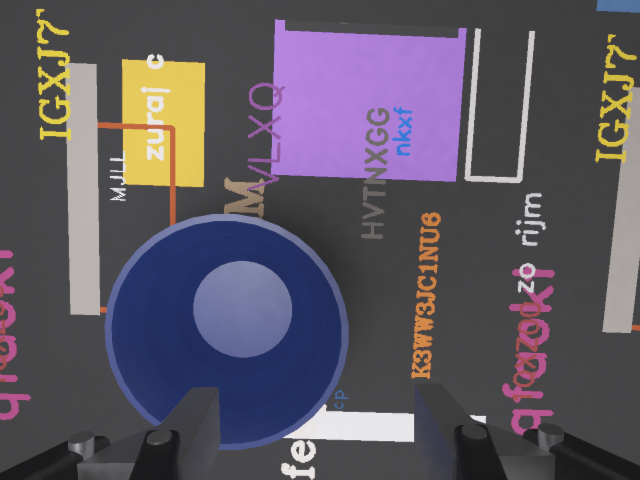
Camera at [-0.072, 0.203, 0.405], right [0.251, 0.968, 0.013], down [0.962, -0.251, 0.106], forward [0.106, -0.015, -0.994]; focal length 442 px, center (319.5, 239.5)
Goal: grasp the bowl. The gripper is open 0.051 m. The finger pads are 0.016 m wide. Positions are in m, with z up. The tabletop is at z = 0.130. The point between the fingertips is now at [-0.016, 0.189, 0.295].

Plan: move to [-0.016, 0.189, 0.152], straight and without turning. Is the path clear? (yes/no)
yes

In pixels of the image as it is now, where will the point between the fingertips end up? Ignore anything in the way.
[315, 292]

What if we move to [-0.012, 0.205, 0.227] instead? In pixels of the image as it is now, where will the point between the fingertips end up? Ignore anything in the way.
[355, 333]

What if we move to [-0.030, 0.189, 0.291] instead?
[304, 360]

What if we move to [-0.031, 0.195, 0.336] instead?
[328, 447]

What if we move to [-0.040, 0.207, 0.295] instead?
[360, 309]

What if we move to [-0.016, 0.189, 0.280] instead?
[315, 389]
